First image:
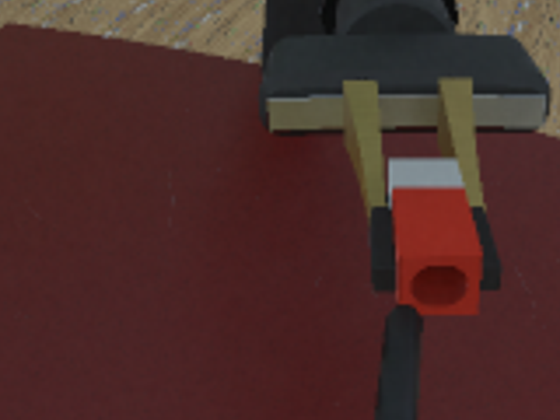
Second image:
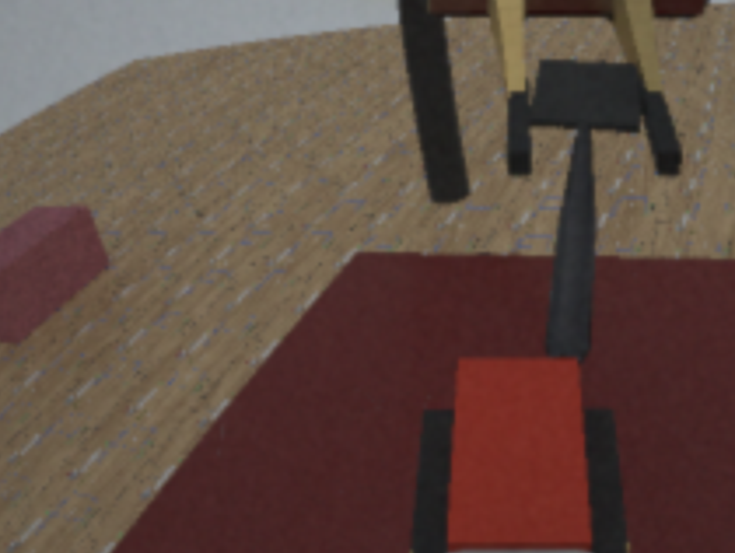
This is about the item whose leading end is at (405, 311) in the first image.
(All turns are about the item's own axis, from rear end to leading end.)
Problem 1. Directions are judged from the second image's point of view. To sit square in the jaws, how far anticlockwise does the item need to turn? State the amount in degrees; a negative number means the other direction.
0
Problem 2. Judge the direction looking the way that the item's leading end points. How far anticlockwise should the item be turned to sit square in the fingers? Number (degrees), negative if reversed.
0
